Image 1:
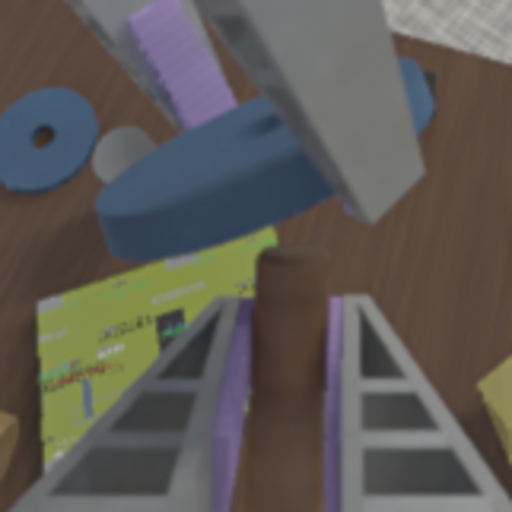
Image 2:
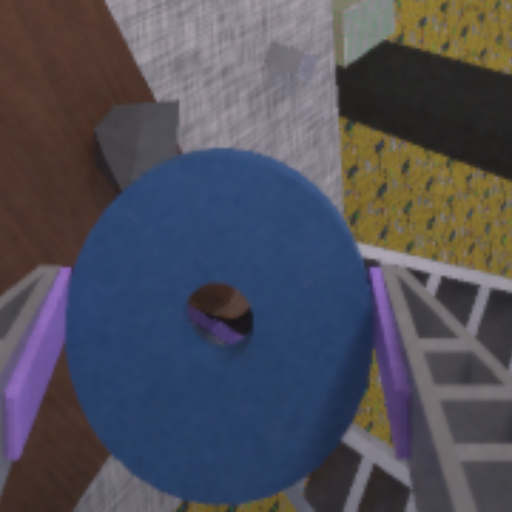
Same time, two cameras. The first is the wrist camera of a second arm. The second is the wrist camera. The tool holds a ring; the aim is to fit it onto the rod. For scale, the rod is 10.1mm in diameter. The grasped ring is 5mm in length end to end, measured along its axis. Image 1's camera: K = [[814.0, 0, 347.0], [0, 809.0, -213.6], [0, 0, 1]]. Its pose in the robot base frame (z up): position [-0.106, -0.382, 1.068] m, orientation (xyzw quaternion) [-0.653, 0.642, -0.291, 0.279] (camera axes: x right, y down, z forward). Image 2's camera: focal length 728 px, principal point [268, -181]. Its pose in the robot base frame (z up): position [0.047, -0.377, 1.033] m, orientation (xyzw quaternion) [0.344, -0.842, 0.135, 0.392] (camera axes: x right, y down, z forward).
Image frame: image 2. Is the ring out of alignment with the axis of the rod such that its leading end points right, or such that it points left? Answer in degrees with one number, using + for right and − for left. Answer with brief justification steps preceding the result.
Leading end at [222, 305]
10 mm back along its center line: [212, 339]
If it were straight, that would be at [215, 303]
The difference has a component of 2.7 px left
At about 7.27 px/mm, that's 2.7 / 7.27 = 0.4 mm
Its back end leans asin(0.4 / 10) = 2° that way, so its leading end points right
Answer: 2
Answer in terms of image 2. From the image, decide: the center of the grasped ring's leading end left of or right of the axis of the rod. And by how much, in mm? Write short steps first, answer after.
Leading end at [222, 305], rod at [208, 275]
Gap along the axis ≈ 10.7 mm
Pushed straight on, it lands at [227, 308]
Its miss has a component of 20.6 px right
Scale that way ≈ 6.11 px/mm
Offset = 20.6 / 6.11 = 3.4 mm
Answer: 3.4 mm right
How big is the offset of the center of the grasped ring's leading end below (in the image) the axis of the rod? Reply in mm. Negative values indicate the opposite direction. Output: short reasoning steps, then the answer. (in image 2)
Leading end at [222, 305], rod at [208, 275]
Gap along the axis ≈ 10.7 mm
Pushed straight on, it lands at [227, 308]
Its miss has a component of 33.2 px down in the image
Scale that way ≈ 7.3 px/mm
Offset = 33.2 / 7.3 = 4.5 mm
Answer: 4.5
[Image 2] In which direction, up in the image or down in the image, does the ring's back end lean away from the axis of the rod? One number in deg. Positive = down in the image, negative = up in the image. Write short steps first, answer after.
Leading end at [222, 305]
10 mm back along its center line: [212, 339]
If it were straight, that would be at [215, 303]
The difference has a component of 35.8 px down in the image
At about 8.86 px/mm, that's 35.8 / 8.86 = 4.0 mm
Its back end leans asin(4.0 / 10) = 24° that way, so its leading end points up in the image
Answer: 24
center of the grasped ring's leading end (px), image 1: [276, 166]
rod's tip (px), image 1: [293, 249]
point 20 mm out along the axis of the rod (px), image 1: [299, 90]
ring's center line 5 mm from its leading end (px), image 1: [263, 129]
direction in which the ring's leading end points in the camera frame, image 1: [0.36, 0.92, -0.14]
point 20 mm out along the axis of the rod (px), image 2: [194, 265]
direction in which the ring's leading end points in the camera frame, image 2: [0.07, 0.20, 0.98]
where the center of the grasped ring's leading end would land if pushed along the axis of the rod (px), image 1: [272, 258]
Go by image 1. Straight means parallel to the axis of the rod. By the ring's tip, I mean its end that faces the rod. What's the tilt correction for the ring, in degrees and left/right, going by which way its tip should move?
22° left
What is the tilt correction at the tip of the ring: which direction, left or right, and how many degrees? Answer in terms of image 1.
Left, 22°
